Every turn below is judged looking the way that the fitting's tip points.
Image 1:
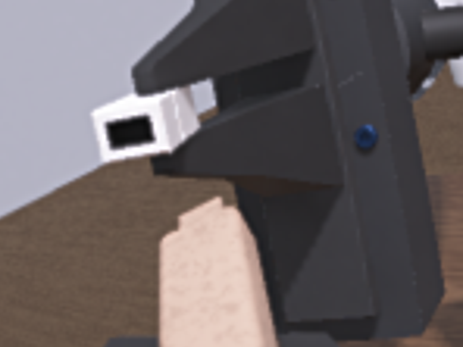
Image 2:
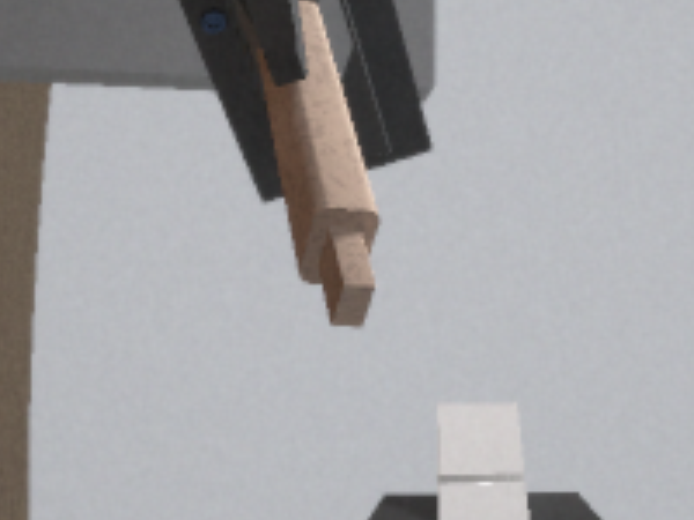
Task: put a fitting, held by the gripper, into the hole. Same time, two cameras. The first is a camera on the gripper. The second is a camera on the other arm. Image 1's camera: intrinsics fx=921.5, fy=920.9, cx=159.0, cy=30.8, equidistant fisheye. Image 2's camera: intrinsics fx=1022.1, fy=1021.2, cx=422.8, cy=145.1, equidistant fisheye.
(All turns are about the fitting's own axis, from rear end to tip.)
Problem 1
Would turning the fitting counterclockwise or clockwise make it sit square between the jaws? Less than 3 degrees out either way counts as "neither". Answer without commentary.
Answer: Clockwise
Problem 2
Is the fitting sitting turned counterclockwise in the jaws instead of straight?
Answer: Yes
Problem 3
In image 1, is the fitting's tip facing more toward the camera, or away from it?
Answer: Away
